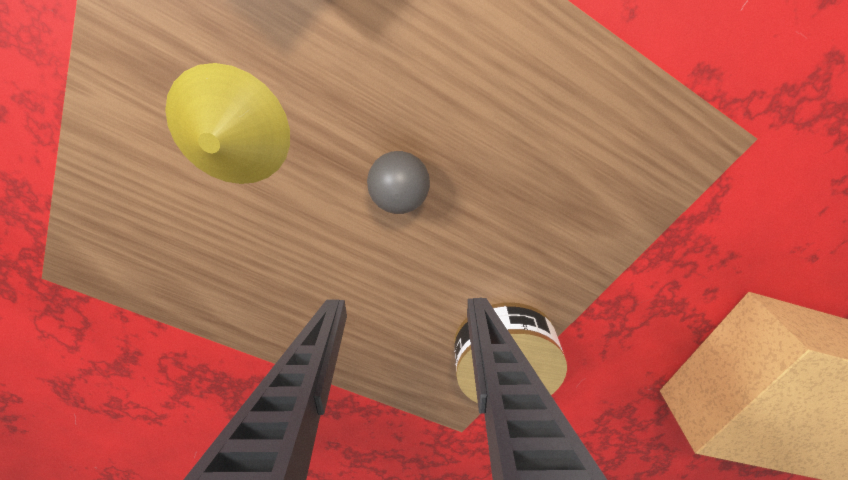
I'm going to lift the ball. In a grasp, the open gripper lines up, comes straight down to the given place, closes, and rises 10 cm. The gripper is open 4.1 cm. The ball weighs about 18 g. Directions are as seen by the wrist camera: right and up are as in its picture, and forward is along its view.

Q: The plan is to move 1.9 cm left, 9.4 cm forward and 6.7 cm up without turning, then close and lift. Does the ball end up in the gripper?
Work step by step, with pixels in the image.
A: Open fingertips: [343, 161] and [416, 159]
Their height above the table: 3.7 cm
Way in: clear.
Between the pads: nothing. They close 1.0 cm to the side of it.
Answer: No.

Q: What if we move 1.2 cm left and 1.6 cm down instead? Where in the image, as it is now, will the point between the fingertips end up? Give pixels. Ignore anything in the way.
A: [369, 355]

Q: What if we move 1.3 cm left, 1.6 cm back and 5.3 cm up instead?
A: [361, 139]
